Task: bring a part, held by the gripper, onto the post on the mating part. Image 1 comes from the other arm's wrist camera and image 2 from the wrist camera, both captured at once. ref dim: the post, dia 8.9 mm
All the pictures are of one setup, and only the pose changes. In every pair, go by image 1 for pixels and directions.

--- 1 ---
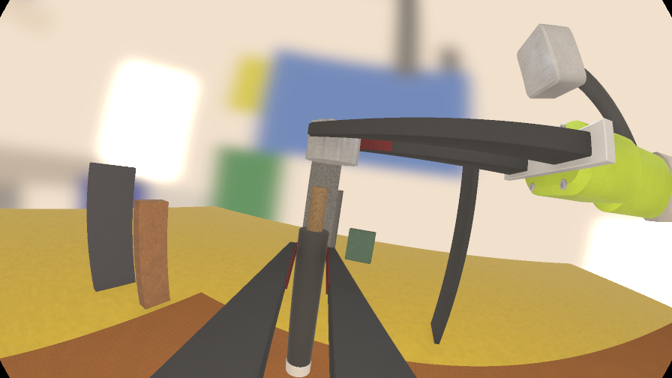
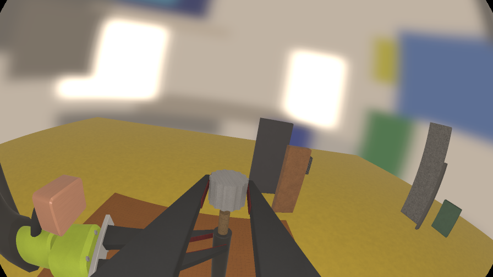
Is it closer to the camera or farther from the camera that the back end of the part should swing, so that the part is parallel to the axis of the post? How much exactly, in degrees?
0°
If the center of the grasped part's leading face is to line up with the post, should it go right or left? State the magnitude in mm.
3.9 mm left
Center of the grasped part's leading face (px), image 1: (331, 162)
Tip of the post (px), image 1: (320, 187)

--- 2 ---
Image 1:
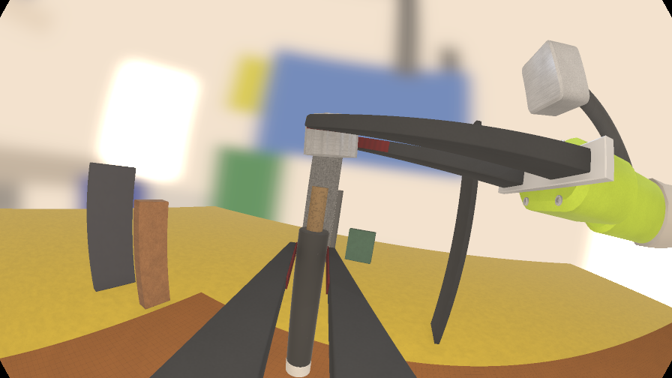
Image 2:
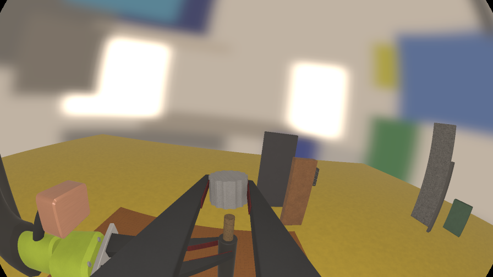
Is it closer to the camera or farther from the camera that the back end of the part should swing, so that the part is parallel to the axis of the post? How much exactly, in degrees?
4° farther
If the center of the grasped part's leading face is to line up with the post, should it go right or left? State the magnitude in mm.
2.8 mm left
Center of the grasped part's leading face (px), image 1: (330, 155)
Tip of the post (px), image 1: (320, 187)
